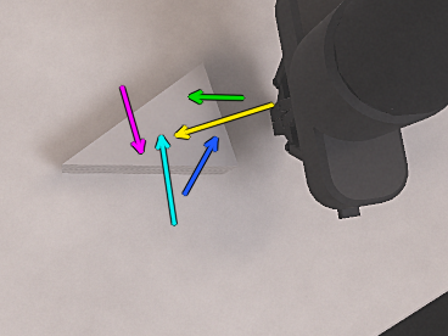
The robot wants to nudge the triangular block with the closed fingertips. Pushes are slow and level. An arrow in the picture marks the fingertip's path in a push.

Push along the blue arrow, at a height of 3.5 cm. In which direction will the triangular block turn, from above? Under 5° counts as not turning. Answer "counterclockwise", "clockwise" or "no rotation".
counterclockwise
